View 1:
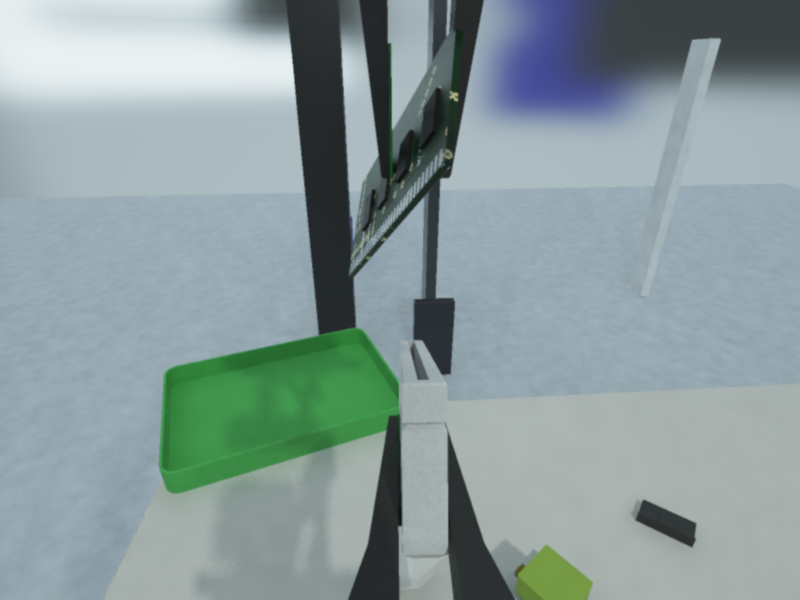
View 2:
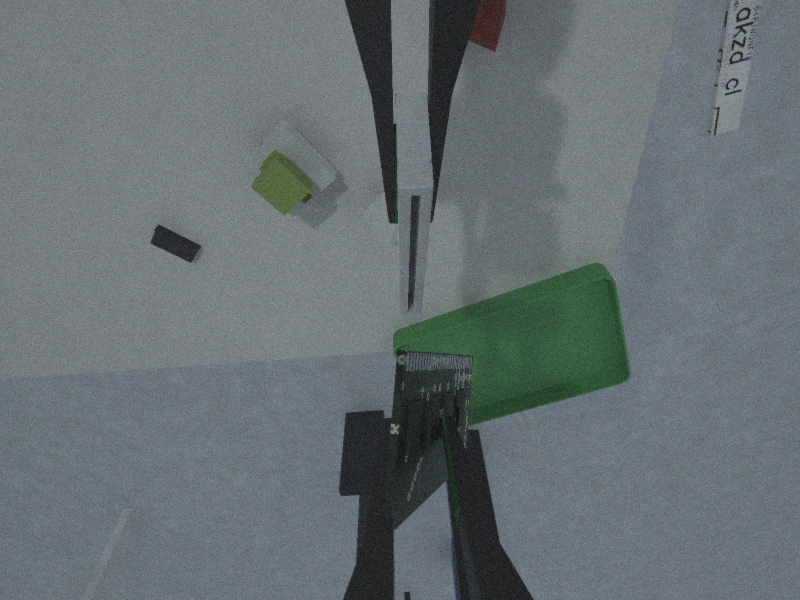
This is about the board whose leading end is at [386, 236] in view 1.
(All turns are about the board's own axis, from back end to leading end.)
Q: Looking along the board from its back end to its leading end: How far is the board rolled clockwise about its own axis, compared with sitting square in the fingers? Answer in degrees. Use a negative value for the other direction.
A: -21
